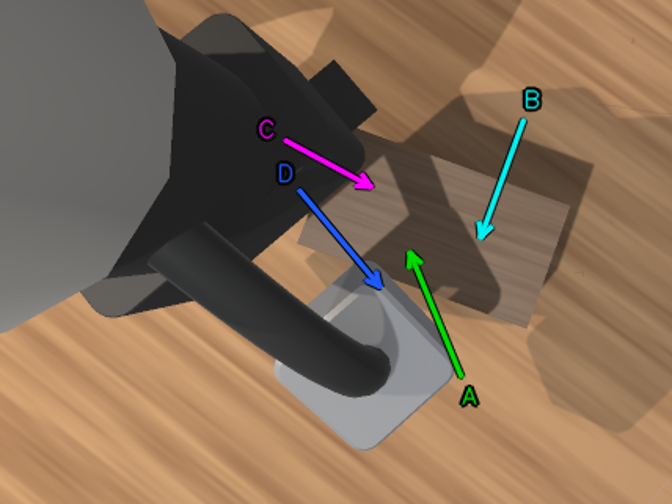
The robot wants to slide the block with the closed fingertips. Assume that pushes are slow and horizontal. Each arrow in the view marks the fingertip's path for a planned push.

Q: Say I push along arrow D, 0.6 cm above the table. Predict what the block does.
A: It slides, and turns counterclockwise by about 35° (seen from above).
